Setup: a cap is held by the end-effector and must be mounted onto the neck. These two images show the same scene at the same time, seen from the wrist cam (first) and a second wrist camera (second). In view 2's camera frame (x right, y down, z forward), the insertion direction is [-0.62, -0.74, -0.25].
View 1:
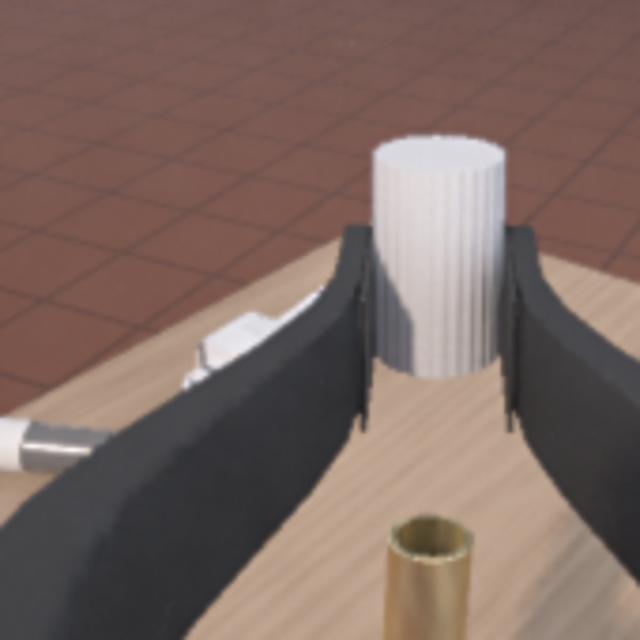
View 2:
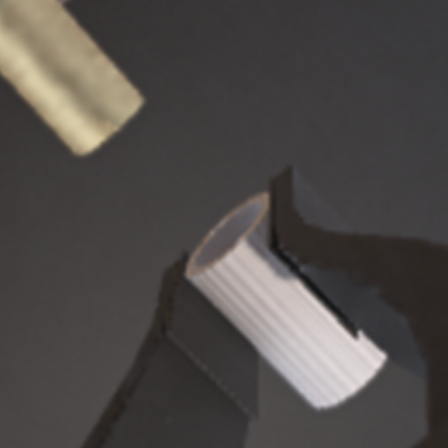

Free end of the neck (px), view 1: [430, 536]

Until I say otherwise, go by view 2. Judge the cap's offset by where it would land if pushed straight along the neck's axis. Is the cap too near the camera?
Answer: No

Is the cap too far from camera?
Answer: Yes
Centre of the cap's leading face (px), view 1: [437, 349]
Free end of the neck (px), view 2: [110, 127]
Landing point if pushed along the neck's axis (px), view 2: [118, 111]
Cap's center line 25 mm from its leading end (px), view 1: [439, 154]
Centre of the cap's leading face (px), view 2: [228, 234]

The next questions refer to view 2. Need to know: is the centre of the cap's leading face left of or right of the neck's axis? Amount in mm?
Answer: Right, 2.1 mm
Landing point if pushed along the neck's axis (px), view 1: [427, 509]
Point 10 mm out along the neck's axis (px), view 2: [164, 187]
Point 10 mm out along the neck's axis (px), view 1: [435, 461]
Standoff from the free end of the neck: 21.7 mm

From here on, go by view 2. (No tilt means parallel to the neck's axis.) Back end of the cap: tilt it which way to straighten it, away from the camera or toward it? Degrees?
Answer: Away from the camera, 2°

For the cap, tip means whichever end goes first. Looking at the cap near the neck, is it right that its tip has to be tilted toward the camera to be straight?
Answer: Yes

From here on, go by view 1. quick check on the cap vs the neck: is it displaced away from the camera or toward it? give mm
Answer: away from the camera, 6.1 mm

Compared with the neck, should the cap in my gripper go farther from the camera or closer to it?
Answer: It should go closer to the camera.
